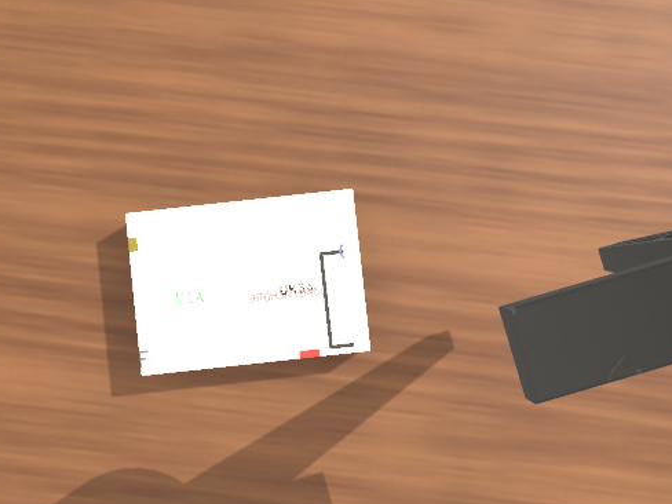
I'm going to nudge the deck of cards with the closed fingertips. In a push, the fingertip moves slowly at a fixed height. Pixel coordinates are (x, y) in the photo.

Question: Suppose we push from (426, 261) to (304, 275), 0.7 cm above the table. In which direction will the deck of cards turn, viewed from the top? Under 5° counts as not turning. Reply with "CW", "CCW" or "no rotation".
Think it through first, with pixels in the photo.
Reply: In the photo, it goes mostly left.
The center of mass is at (250, 281).
The push's line passes through the center of mass.
Pushing left, through the center of mass, slides it with almost no turn.
Answer: no rotation
